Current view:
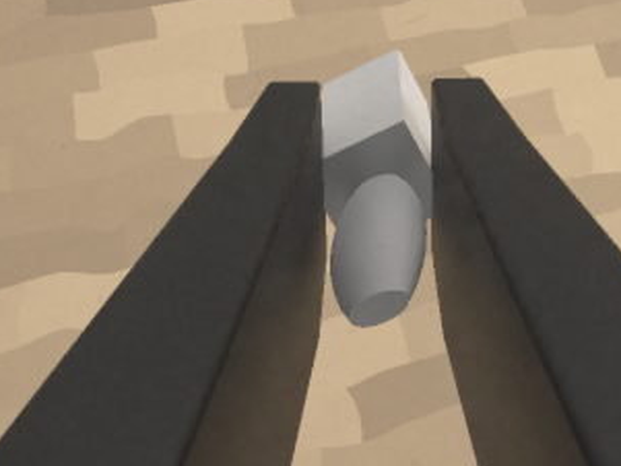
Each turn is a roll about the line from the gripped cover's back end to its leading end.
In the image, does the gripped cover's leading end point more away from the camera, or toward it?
away
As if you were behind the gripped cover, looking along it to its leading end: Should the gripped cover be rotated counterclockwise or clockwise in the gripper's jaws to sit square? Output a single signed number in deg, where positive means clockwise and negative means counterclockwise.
26
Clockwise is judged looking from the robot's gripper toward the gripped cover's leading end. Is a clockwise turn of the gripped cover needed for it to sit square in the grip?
yes
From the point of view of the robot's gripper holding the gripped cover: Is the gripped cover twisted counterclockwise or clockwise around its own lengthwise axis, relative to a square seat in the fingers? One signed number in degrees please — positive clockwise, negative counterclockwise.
-26
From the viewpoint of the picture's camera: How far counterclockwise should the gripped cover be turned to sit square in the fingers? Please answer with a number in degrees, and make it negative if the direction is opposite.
-26
